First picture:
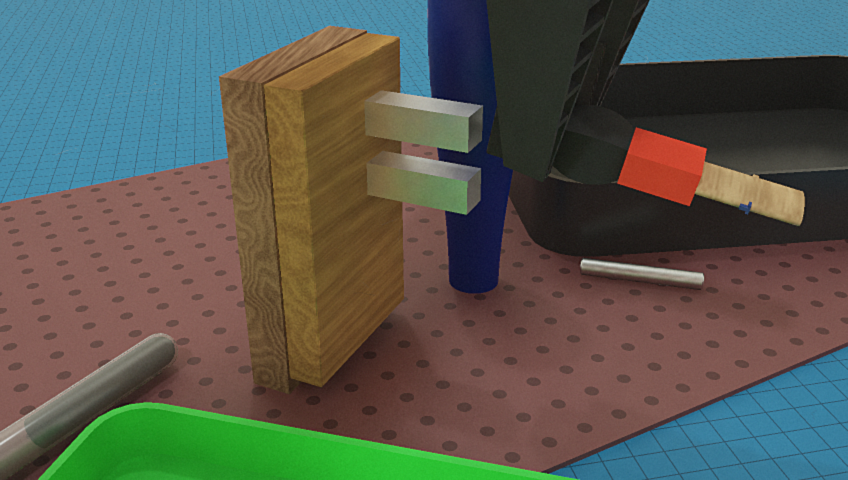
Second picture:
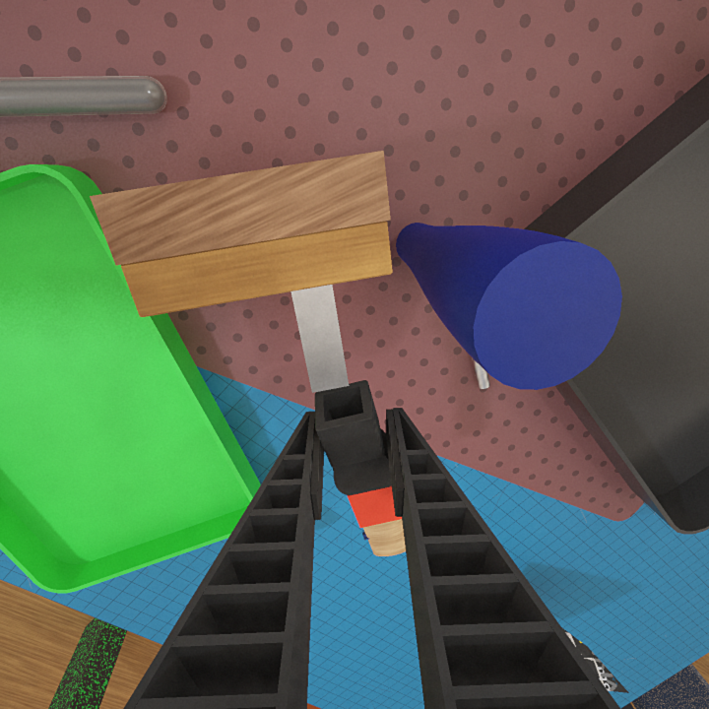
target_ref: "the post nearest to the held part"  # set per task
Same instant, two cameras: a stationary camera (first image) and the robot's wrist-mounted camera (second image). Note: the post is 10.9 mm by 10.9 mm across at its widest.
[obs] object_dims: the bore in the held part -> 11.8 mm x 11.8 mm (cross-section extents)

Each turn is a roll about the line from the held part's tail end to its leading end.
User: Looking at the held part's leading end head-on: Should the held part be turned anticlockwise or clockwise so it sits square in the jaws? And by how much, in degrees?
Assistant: 4 deg clockwise
